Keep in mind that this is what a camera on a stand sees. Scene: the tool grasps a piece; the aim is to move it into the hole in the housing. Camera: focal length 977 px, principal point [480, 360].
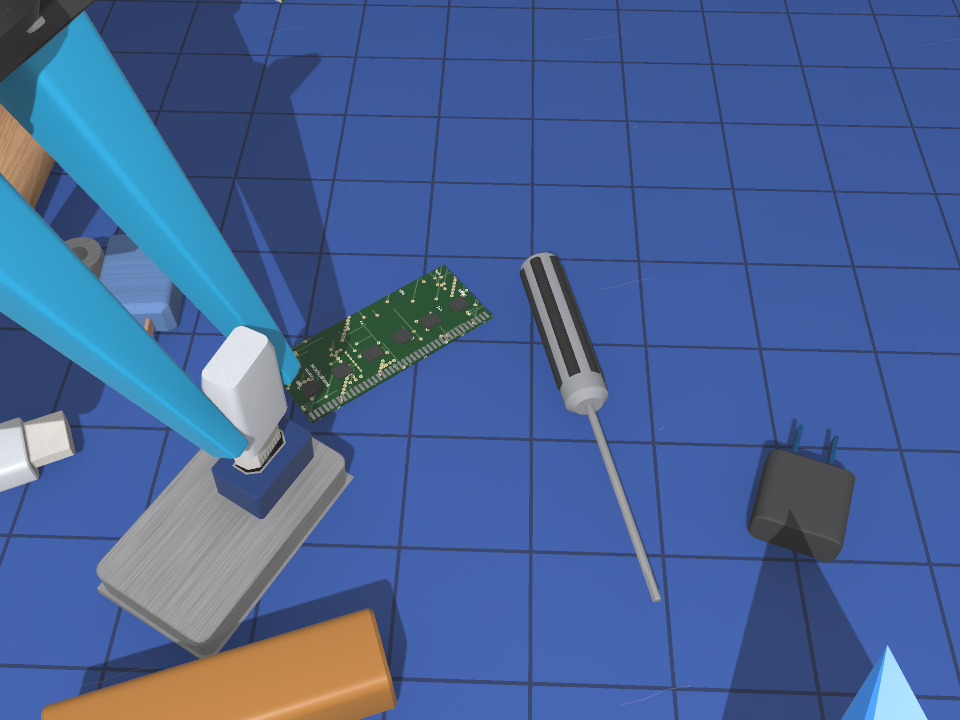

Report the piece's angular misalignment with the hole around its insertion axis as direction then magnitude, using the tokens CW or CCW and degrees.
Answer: CCW 6.3

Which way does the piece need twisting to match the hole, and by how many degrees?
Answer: Clockwise, 6.3°

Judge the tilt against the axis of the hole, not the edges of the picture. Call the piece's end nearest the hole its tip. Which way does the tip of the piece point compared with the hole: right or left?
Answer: Right

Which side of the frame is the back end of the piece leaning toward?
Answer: Left

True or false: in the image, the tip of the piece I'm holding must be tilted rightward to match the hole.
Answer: False
